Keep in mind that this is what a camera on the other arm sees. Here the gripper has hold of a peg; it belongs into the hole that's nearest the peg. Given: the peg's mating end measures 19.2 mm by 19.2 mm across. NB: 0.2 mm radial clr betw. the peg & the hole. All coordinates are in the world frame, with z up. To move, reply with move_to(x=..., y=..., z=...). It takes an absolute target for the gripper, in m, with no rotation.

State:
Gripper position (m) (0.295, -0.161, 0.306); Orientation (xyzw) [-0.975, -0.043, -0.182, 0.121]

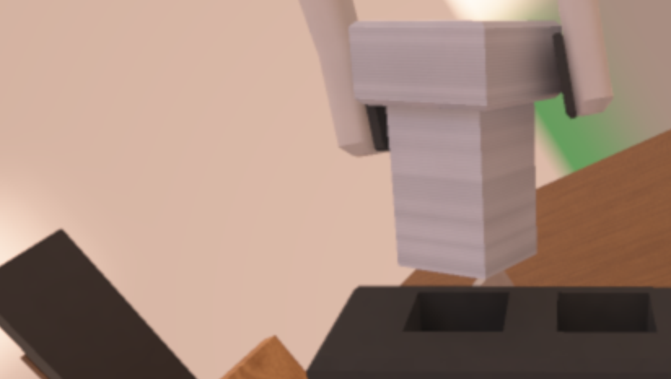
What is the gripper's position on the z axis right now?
0.306

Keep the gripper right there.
move_to(x=0.295, y=-0.161, z=0.306)
